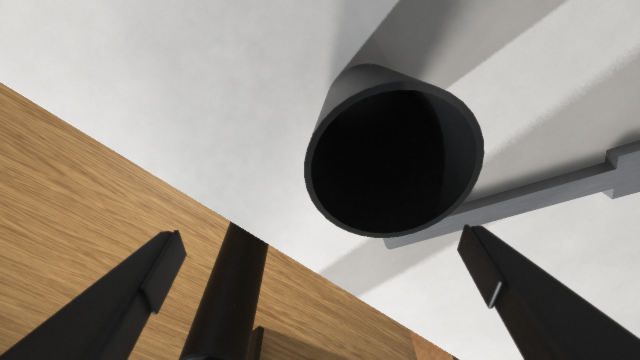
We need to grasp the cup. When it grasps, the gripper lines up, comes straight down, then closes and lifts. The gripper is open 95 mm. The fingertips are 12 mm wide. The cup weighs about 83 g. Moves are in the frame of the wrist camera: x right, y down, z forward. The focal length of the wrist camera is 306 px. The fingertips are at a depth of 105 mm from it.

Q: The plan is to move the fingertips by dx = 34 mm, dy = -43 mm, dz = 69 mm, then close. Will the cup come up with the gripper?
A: Yes

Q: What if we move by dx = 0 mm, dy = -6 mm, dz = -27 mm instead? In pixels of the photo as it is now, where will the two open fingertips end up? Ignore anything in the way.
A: [134, 239] and [509, 233]

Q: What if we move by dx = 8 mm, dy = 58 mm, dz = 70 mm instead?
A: [251, 319] and [417, 316]
